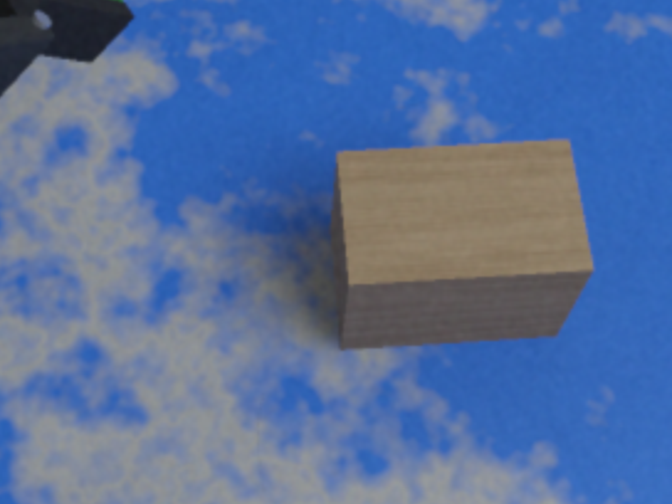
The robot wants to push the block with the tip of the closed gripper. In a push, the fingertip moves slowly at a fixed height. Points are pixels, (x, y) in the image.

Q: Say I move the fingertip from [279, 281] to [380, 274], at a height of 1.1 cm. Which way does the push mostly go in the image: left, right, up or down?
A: right

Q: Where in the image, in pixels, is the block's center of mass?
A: [451, 247]

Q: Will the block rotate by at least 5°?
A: No.
